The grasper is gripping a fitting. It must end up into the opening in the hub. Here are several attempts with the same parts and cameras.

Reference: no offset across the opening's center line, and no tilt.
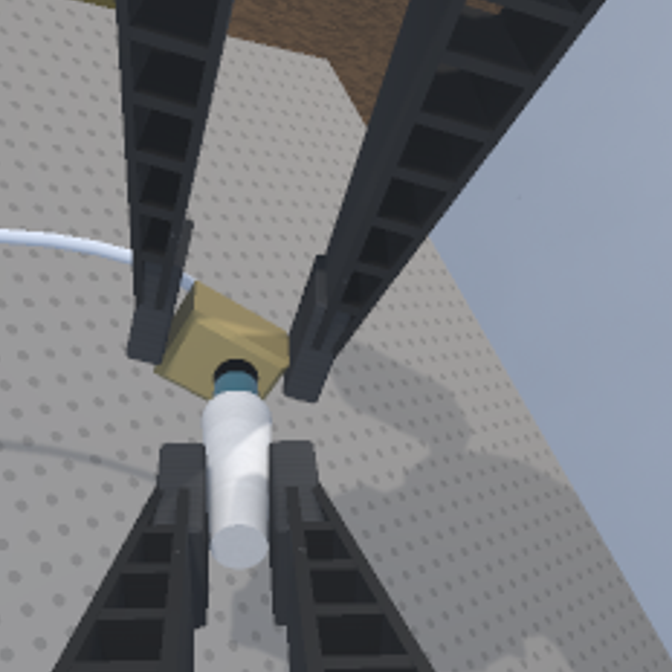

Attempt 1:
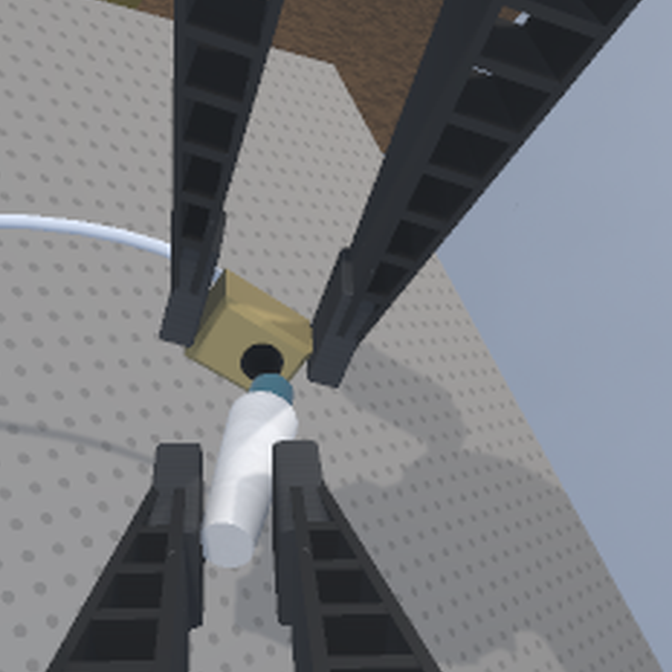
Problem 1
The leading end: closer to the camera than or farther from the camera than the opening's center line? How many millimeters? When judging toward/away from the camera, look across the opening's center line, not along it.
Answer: Closer, 1.1 mm
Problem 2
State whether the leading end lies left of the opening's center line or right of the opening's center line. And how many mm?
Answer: Right, 1.6 mm
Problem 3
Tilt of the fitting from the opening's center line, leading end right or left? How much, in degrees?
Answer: Right, 10.9°
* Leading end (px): [272, 392]
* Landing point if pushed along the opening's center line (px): [268, 357]

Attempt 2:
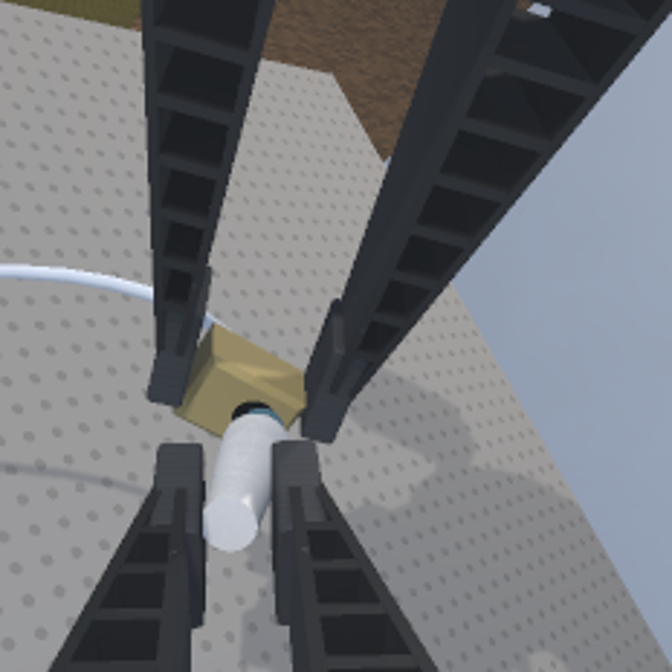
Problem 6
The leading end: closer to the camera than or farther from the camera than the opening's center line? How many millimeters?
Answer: Closer, 0.4 mm
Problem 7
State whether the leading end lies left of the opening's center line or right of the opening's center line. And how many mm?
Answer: Right, 1.8 mm
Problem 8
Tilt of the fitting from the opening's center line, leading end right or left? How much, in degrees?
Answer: Right, 7.3°
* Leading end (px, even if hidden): [262, 428]
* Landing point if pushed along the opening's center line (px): [261, 418]

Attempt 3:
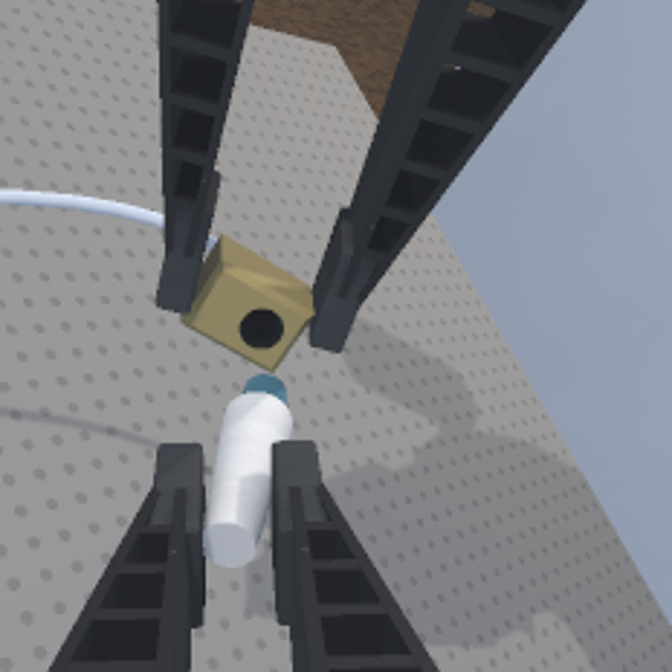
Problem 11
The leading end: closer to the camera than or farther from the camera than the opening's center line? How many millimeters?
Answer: Farther, 7.4 mm
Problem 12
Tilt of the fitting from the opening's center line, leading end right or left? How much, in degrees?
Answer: Right, 8.8°
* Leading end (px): [265, 392]
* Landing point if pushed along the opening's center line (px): [262, 360]
